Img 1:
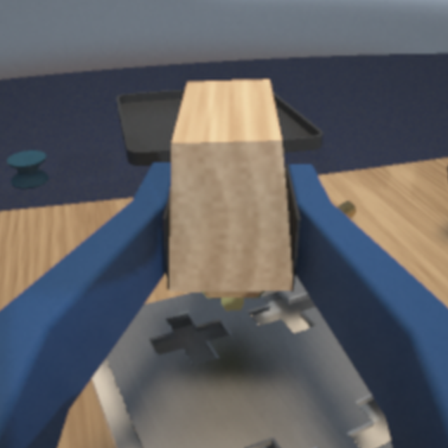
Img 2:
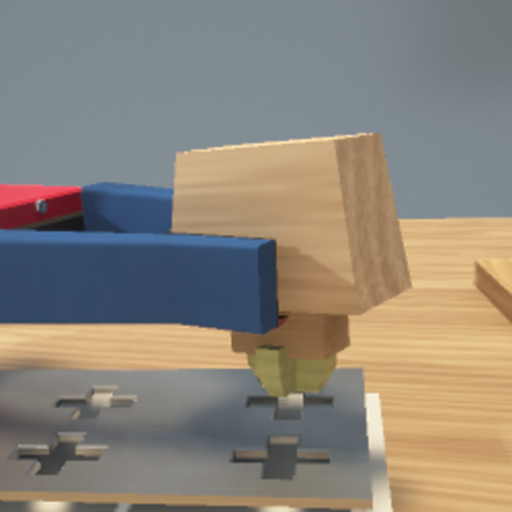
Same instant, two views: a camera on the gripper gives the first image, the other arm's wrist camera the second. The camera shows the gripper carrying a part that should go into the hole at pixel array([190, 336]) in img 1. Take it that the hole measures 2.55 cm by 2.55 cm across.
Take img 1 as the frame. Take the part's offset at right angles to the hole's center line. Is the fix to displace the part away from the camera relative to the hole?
No
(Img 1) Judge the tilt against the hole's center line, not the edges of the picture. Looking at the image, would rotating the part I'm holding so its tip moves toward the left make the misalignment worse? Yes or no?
No
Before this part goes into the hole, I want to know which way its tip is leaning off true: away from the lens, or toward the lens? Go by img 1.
Away from the lens
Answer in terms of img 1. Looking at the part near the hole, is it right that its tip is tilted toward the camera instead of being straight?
No
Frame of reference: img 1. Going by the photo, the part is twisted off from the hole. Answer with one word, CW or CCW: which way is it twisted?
CW
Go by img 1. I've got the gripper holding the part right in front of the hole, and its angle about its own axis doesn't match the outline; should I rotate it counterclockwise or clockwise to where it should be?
Rotate it 26° counterclockwise.
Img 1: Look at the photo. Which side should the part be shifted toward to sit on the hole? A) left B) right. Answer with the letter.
A
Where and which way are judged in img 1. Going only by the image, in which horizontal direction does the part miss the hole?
Rightward
